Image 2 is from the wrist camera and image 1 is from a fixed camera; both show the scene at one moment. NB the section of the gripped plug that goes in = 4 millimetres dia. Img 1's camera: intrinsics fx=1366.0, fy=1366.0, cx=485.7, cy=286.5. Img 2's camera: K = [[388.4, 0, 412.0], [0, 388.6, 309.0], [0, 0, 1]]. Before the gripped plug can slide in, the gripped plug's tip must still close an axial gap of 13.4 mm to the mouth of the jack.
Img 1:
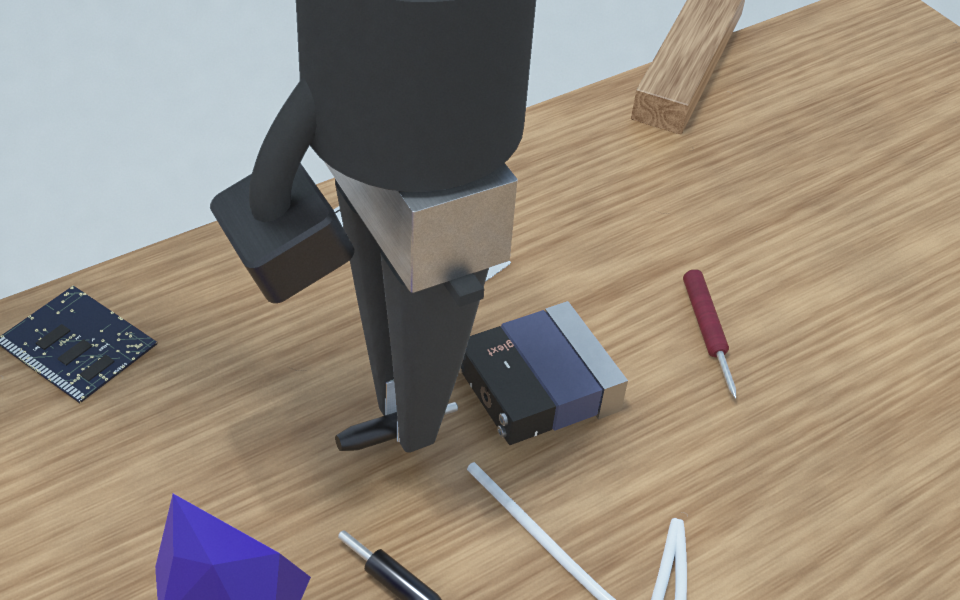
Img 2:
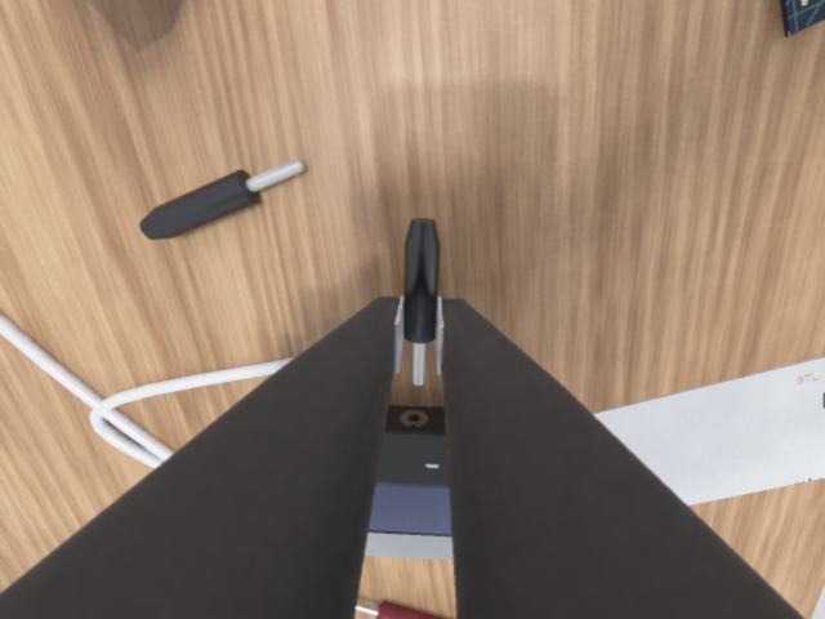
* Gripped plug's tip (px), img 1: (456, 406)
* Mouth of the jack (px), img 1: (485, 397)
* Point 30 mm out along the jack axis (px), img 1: (422, 419)
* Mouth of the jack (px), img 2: (414, 418)
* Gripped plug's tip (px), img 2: (418, 383)
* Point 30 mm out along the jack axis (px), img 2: (415, 339)
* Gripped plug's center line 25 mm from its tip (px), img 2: (420, 315)
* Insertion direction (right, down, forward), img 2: [-0.02, 0.94, 0.35]
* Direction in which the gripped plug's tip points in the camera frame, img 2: [-0.02, 0.92, 0.39]
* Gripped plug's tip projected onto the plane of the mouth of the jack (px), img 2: (417, 416)
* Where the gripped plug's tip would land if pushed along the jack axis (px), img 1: (484, 396)

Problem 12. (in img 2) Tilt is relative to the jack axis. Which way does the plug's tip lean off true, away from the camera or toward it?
Away

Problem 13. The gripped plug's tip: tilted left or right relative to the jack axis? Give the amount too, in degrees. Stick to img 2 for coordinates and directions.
0°

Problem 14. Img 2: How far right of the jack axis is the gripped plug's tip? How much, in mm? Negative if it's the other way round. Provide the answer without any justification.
1

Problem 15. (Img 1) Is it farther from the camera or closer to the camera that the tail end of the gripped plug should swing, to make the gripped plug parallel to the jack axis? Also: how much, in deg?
2° farther

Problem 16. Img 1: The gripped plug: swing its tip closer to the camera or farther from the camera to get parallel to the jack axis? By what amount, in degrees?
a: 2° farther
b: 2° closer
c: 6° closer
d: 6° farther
b

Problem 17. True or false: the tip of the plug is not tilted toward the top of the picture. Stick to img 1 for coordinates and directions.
True
